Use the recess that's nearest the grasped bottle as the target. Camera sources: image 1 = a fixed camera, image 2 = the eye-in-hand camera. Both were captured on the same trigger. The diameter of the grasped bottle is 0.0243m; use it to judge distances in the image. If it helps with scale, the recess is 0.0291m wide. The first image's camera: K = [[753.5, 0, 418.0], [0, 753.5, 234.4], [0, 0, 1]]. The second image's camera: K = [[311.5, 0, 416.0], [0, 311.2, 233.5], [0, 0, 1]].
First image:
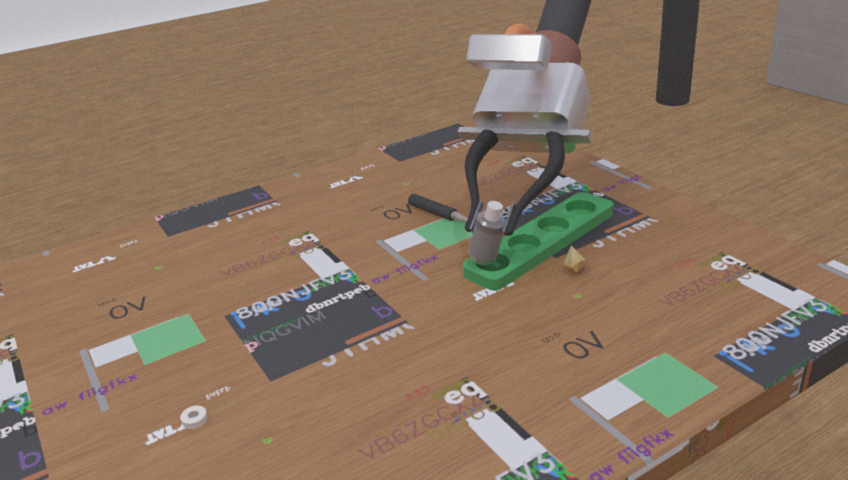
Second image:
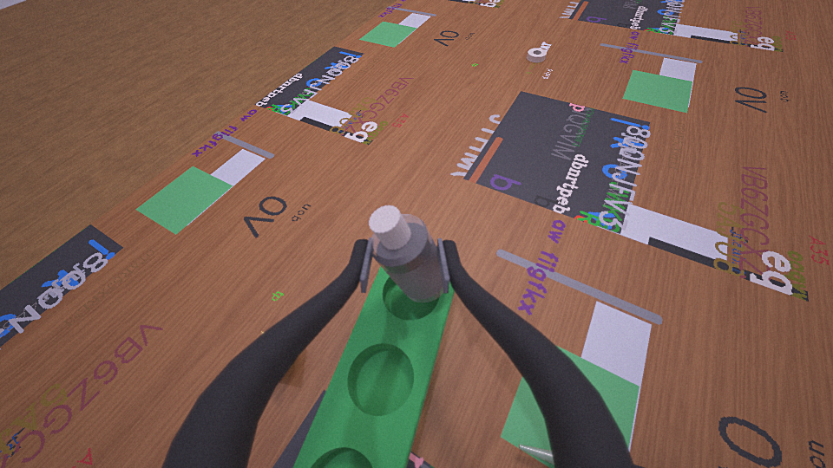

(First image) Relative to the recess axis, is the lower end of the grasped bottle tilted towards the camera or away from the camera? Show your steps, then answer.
Lower end at (481, 257)
50 mm back along its center line: (494, 209)
If it were straight, that would be at (479, 205)
The difference has a component of 3.0 px towards the camera
At about 0.58 px/mm, that's 3.0 / 0.58 = 5.2 mm
Its top leans asin(5.2 / 50) = 6° that way, so its lower end points away from the camera
So: away
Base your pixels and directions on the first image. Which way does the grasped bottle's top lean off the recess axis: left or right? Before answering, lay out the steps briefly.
Lower end at (481, 257)
50 mm back along its center line: (494, 209)
If it were straight, that would be at (479, 205)
The difference has a component of 14.3 px right
At about 1.25 px/mm, that's 14.3 / 1.25 = 11.4 mm
Its top leans asin(11.4 / 50) = 13° that way, so its lower end points left
So: right
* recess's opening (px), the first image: (492, 262)
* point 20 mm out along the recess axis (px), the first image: (491, 241)
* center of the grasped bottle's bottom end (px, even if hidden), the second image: (426, 280)
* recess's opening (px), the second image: (411, 292)
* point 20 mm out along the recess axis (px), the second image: (407, 274)
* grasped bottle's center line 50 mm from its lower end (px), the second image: (388, 224)
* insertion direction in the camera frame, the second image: [0.06, 0.56, 0.83]
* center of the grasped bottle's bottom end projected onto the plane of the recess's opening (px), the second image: (426, 284)
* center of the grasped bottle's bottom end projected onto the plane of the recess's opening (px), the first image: (482, 262)
